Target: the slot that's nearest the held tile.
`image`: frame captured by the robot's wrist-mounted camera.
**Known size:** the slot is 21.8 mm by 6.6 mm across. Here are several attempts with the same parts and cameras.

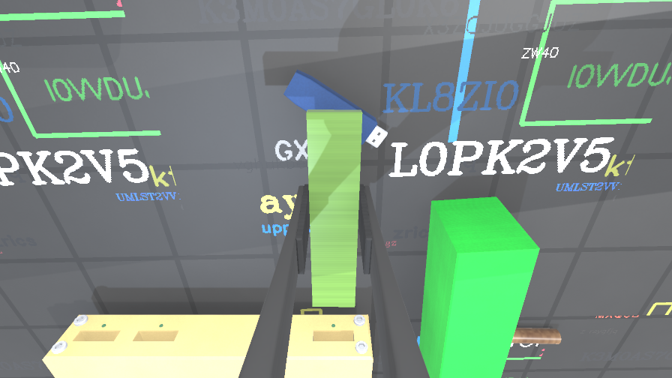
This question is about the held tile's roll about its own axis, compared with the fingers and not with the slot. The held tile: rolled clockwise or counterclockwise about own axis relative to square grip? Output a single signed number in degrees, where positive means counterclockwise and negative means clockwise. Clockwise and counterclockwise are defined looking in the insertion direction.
0.0
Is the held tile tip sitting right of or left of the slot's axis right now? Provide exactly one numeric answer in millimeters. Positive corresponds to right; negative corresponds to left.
0
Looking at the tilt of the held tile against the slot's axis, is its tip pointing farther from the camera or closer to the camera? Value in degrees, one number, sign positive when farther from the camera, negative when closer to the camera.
-4.9
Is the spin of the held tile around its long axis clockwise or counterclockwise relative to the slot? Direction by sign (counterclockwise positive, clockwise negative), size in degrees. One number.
0.0
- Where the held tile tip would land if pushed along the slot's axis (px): (333, 340)
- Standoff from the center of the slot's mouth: 28 mm

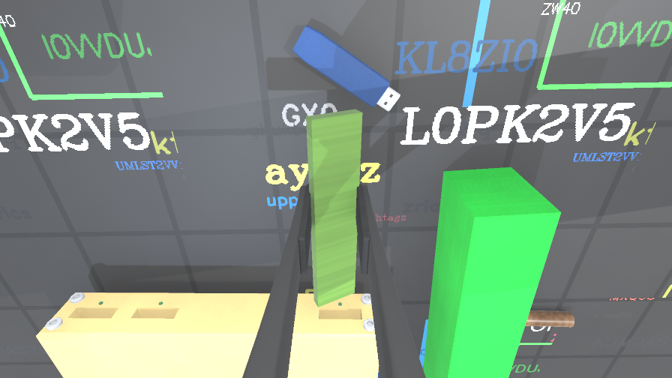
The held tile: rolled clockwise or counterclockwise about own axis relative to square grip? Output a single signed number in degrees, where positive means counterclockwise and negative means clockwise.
26.7
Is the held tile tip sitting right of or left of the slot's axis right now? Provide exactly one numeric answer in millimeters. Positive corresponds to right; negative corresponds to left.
-3
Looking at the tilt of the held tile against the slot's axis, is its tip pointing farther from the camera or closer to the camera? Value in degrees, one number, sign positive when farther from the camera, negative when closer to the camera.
0.5
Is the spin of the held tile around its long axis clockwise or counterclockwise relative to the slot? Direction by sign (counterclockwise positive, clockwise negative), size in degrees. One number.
26.7
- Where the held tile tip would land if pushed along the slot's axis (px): (334, 312)
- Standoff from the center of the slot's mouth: 11 mm

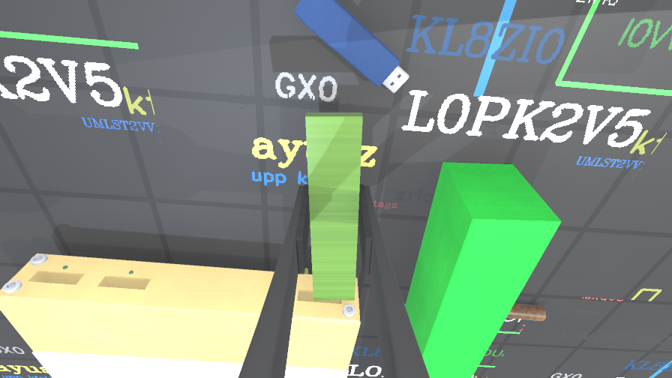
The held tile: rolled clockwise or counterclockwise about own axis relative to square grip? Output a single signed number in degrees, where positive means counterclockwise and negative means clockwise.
0.0
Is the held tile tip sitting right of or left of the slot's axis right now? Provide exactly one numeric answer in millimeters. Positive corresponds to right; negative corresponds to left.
7
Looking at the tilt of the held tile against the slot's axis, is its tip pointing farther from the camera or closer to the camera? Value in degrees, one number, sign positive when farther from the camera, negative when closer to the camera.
-5.1
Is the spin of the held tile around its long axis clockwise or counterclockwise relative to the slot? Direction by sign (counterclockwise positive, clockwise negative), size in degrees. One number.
0.0
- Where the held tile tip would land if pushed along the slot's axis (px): (333, 298)
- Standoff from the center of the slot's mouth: 1 mm

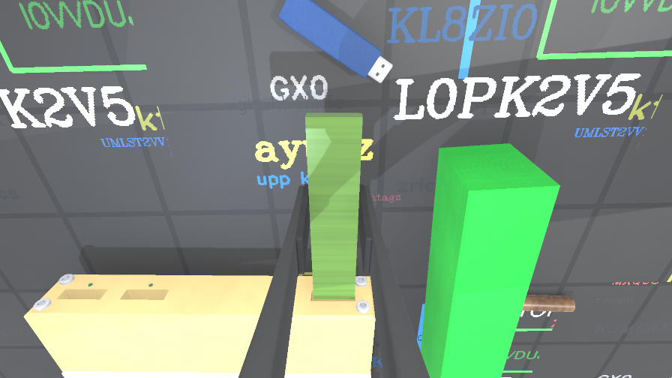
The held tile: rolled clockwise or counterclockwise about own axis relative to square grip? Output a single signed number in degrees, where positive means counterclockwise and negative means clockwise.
-0.5
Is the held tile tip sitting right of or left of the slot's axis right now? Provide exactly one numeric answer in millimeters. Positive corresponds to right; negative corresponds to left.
1
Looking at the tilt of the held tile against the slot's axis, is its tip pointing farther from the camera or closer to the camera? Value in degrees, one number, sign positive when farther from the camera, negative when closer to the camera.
0.5
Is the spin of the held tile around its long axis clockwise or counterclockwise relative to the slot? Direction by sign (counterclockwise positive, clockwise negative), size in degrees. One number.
0.0
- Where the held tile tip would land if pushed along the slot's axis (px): (334, 295)
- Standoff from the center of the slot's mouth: 0 mm

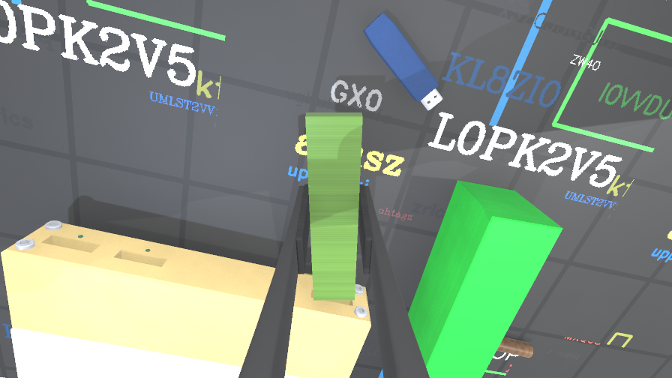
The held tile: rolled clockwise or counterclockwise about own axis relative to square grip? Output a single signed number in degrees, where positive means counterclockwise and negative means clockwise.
0.0
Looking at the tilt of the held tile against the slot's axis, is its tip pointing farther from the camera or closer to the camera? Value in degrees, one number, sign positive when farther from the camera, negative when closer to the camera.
9.7
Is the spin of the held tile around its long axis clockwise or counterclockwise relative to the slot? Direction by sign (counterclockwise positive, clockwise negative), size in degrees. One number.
0.0
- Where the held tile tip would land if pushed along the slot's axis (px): (332, 302)
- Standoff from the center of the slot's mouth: 4 mm

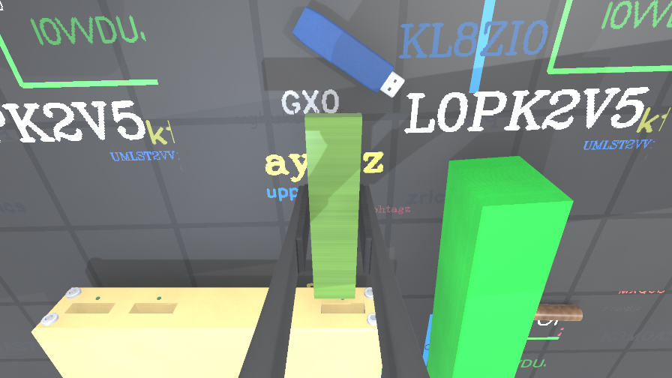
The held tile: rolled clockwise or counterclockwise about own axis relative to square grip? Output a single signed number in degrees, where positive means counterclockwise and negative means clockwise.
0.0
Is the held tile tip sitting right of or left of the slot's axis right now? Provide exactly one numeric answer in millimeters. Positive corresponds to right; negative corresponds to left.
-4
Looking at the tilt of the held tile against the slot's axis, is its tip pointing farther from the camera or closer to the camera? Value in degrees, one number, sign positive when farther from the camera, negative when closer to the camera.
1.2
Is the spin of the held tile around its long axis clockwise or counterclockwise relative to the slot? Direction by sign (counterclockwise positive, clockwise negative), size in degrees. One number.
0.0
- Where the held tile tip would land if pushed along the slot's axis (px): (334, 302)
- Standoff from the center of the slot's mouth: 5 mm

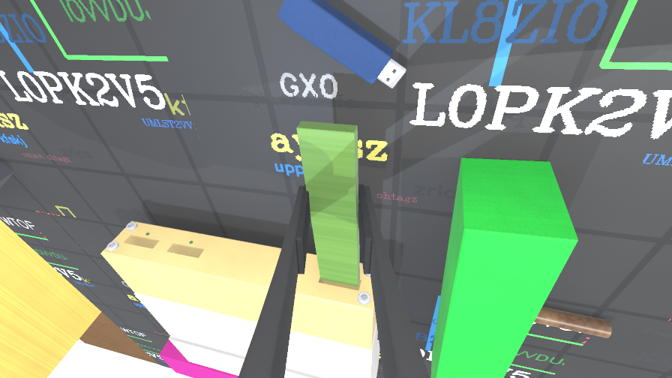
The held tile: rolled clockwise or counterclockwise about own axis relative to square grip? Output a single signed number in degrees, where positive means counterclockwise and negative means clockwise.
-14.8
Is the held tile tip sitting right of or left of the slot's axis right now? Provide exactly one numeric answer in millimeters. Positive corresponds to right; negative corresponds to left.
0
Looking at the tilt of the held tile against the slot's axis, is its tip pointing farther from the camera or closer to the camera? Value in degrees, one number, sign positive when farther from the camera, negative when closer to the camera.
-0.1
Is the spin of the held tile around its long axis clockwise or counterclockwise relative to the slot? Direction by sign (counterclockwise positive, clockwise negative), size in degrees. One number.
0.0
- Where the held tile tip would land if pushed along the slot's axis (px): (340, 280)
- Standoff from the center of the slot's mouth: 1 mm

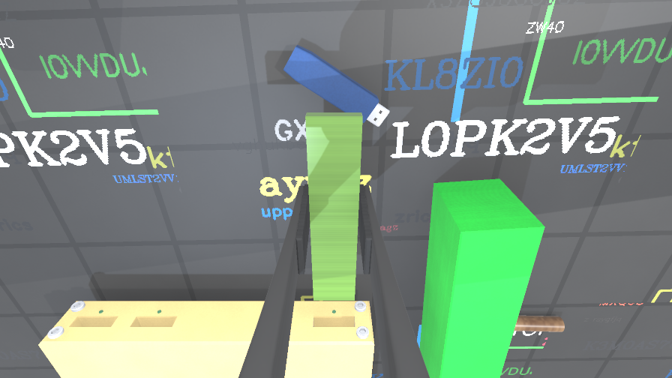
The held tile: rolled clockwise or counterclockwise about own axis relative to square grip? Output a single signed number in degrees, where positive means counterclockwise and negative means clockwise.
0.0
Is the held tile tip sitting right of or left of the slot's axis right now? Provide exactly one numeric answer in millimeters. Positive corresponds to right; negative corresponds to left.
0
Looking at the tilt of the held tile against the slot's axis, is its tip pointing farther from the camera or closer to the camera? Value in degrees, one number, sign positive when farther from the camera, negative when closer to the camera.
0.0
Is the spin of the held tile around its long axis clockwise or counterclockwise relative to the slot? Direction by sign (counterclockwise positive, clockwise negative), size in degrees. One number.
0.0
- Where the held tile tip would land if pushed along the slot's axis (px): (334, 321)
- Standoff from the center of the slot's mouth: 18 mm
